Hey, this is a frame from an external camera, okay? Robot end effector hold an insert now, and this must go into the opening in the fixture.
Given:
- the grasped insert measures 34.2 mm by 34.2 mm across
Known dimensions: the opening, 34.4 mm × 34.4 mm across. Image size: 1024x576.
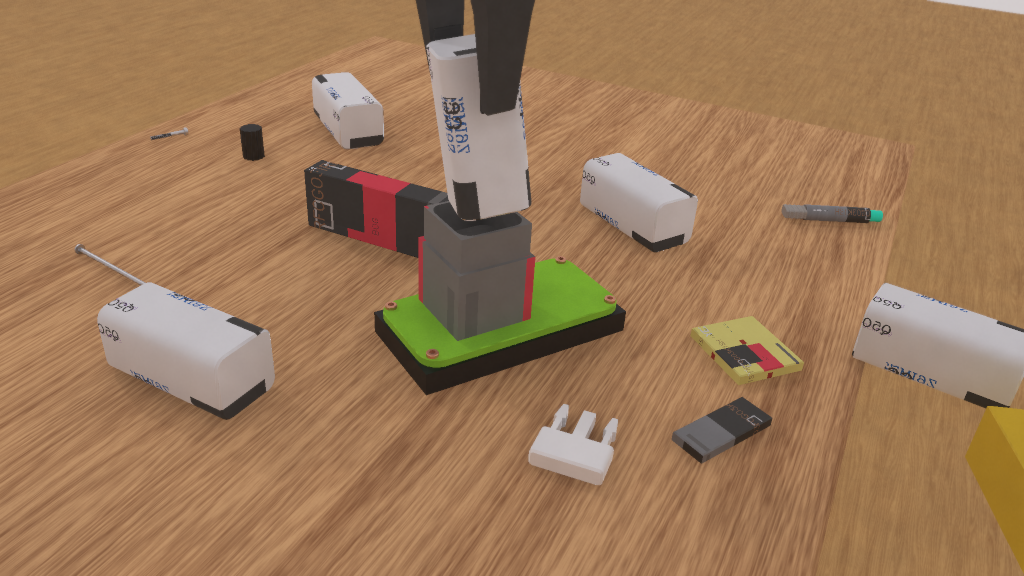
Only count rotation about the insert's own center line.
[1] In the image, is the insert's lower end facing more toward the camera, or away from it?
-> away

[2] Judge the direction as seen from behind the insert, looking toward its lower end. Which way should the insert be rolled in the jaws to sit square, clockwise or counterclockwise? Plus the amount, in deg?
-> counterclockwise, 15 degrees

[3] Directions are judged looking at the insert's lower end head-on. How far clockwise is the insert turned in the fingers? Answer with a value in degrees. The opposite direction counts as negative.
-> -15

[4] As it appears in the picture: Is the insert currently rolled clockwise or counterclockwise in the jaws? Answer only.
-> clockwise

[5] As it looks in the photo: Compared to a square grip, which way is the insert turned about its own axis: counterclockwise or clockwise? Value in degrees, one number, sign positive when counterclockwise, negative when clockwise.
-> -15
